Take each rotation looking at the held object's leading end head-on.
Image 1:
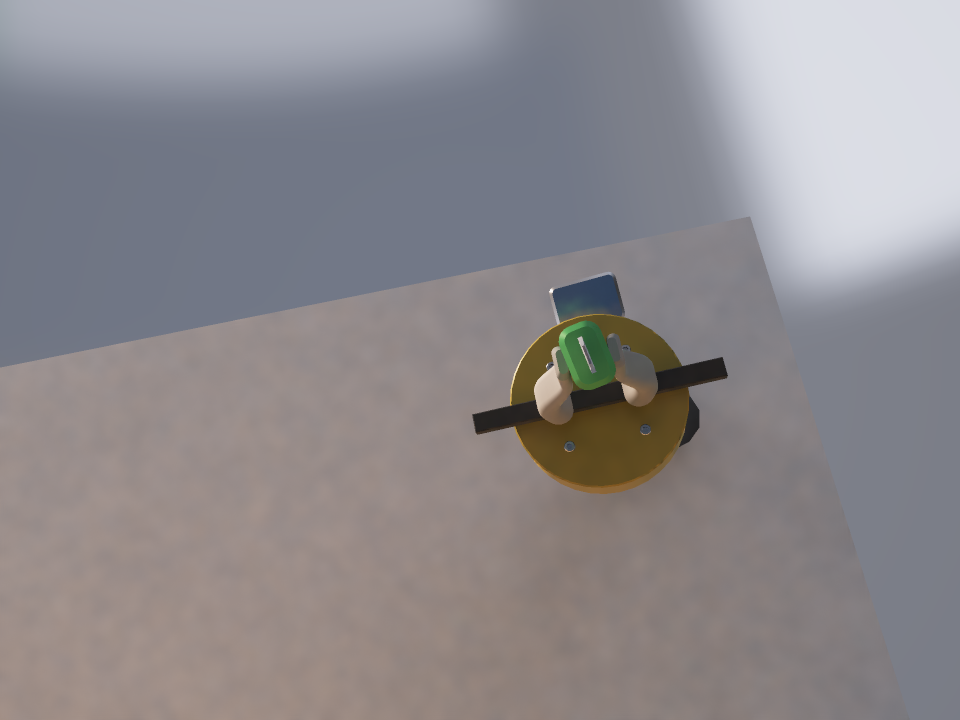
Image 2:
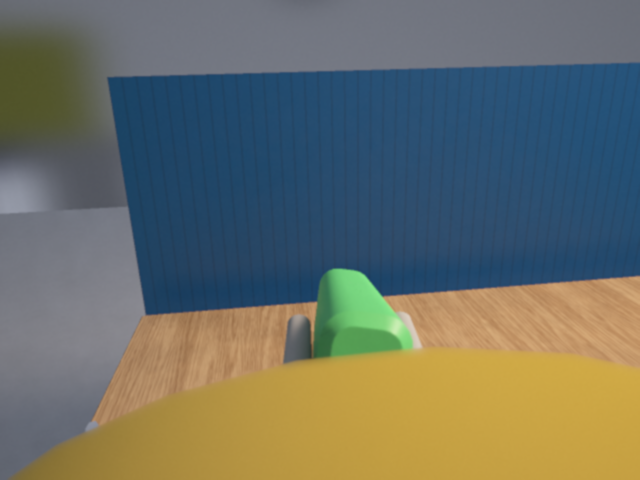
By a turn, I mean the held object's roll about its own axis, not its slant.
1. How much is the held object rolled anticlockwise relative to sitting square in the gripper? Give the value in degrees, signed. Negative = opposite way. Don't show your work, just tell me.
9

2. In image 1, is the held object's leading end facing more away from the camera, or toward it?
Toward
